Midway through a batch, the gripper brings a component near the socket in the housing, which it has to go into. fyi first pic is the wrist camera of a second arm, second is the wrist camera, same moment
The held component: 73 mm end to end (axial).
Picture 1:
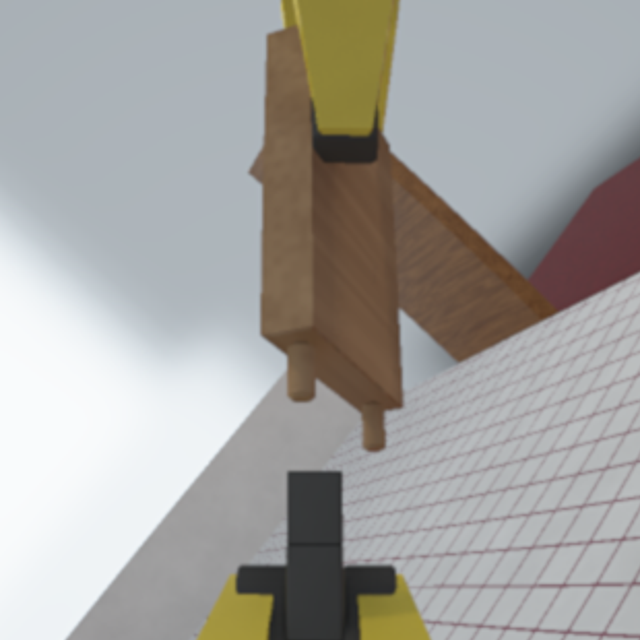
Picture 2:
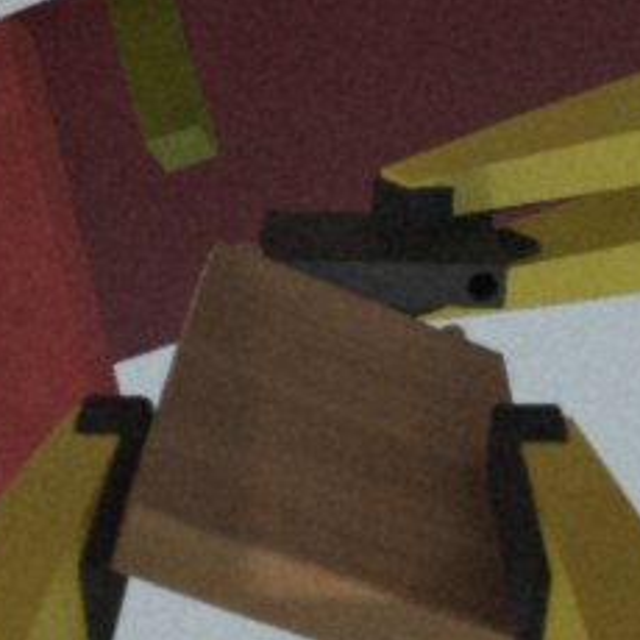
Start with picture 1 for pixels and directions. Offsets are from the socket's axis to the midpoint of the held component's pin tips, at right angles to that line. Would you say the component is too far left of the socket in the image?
No
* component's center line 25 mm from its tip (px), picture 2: [348, 375]
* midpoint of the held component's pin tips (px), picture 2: [351, 294]
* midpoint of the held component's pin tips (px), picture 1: [341, 427]
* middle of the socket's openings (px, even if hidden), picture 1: [317, 498]
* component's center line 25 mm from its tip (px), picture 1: [338, 295]
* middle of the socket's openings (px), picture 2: [380, 284]
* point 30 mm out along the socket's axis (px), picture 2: [385, 371]
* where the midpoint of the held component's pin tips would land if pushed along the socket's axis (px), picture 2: [351, 261]
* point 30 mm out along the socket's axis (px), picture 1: [317, 327]

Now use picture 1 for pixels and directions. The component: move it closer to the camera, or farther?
Closer

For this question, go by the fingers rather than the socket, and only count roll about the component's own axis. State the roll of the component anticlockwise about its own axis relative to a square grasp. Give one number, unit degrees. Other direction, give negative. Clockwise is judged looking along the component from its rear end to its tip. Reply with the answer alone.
-22
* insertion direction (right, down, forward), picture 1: [0.00, 0.97, -0.24]

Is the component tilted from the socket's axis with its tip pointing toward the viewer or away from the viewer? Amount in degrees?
1 degree toward
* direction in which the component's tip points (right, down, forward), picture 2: [0.01, -0.41, 0.91]

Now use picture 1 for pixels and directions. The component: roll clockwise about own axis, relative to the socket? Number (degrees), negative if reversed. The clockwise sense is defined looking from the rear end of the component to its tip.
22
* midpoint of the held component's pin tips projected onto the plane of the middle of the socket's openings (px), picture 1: [342, 503]
